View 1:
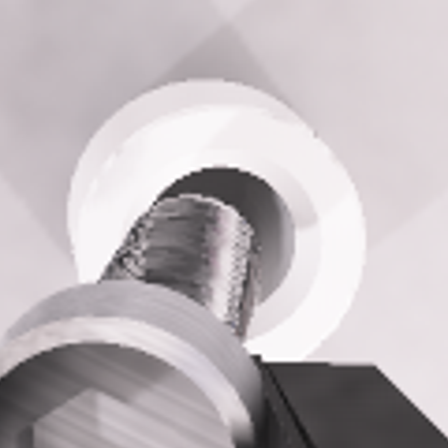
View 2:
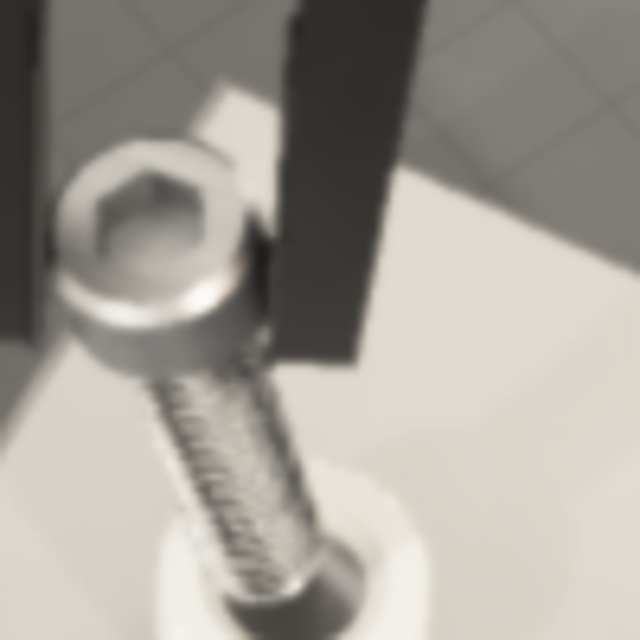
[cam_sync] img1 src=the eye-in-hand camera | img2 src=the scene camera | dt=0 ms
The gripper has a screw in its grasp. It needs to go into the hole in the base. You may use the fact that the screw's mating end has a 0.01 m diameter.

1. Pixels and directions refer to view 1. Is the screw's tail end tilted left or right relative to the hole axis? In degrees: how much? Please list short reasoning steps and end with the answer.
Tip at (192, 261)
30 mm back along its center line: (142, 375)
If it were straight, that would be at (247, 380)
The difference has a component of 103.8 px left
At about 17.77 px/mm, that's 103.8 / 17.77 = 5.8 mm
Its tail end leans asin(5.8 / 30) = 11° that way, so its tip points right
=> 11° left

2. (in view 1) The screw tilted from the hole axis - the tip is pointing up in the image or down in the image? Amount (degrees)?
0°

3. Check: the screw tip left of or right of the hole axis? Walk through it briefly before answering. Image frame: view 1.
Tip at (192, 261), hole at (220, 247)
Gap along the axis ≈ 4.5 mm
Pushed straight in, it lands at (185, 247)
Its miss has a component of 35.3 px left
Scale that way ≈ 13.93 px/mm
Offset = 35.3 / 13.93 = 2.5 mm
=> left
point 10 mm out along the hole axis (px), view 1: (238, 279)
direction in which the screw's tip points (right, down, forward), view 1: [0.23, -0.20, 0.95]
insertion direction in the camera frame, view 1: [0.03, -0.20, 0.98]
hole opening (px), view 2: (294, 576)
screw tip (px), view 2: (262, 547)
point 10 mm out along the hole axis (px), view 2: (298, 514)
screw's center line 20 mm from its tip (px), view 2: (217, 418)
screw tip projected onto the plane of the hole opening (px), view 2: (261, 574)

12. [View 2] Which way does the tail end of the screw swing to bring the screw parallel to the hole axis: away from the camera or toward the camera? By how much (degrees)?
0°
